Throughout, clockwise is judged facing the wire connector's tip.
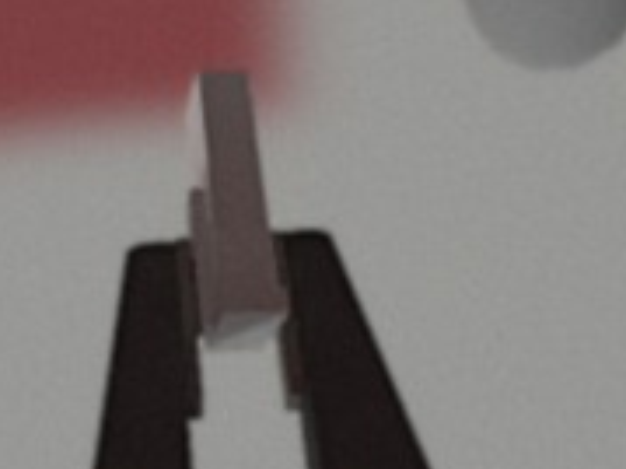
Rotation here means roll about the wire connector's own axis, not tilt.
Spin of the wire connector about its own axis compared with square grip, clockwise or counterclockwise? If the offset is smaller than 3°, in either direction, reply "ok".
counterclockwise
